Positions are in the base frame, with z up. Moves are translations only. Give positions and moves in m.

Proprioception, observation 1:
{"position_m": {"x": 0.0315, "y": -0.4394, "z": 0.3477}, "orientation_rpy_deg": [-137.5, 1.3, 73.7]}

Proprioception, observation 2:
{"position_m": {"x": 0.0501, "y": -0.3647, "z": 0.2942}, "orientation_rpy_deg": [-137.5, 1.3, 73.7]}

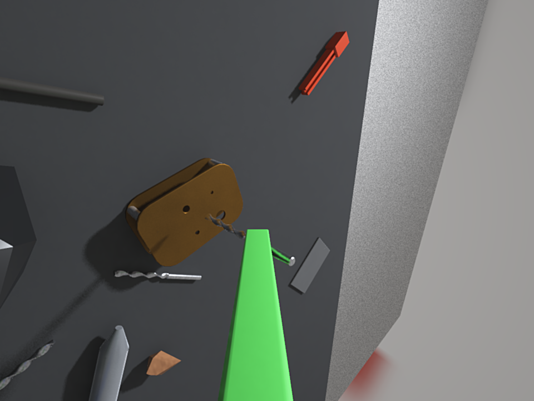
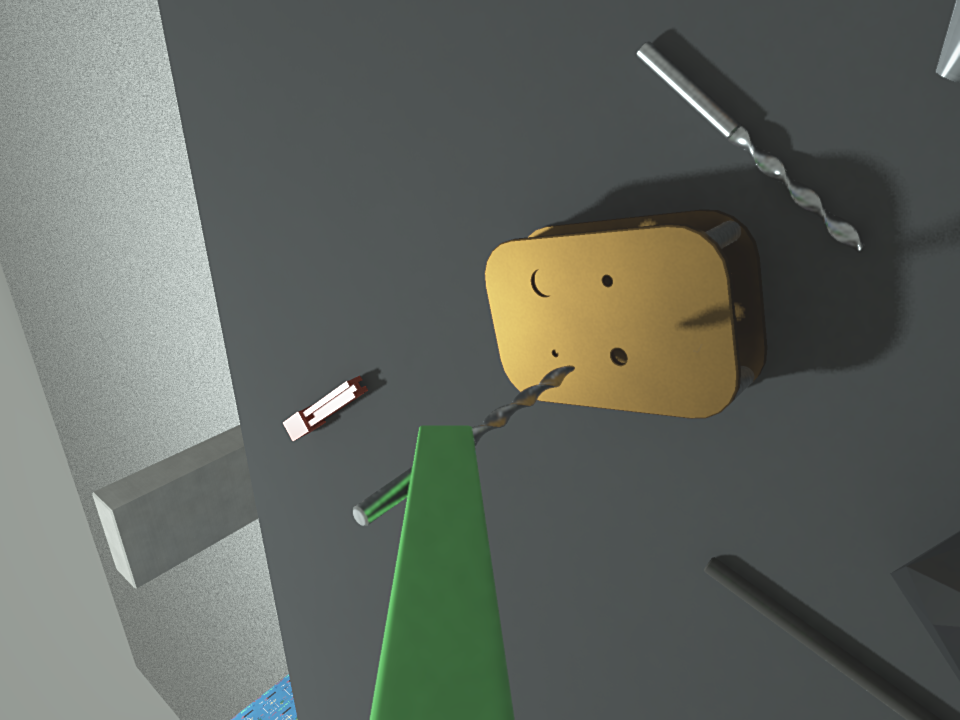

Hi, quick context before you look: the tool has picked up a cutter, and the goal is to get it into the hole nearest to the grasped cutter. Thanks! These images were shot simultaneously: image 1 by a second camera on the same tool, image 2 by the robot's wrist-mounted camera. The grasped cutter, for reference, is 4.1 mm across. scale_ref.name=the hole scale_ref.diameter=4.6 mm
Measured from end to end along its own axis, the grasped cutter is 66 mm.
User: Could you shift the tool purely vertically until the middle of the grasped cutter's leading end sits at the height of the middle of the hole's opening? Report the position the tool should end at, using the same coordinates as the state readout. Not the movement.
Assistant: {"x": 0.0501, "y": -0.3647, "z": 0.2790}
